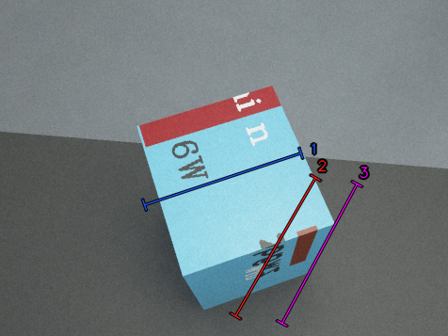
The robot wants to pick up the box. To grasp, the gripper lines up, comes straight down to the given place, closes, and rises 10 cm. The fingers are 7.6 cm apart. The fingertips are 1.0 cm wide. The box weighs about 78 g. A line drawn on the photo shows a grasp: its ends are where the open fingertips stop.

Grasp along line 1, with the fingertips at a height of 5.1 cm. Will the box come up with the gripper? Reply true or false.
true
